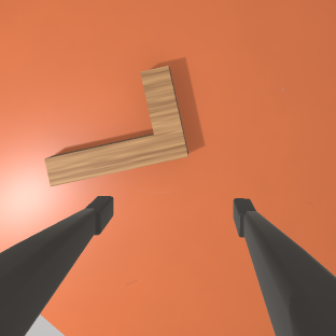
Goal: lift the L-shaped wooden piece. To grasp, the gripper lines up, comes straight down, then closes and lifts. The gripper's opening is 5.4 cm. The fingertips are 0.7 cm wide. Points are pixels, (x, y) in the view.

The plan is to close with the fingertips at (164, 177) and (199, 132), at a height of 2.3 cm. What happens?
The fingers miss it, and close on air.
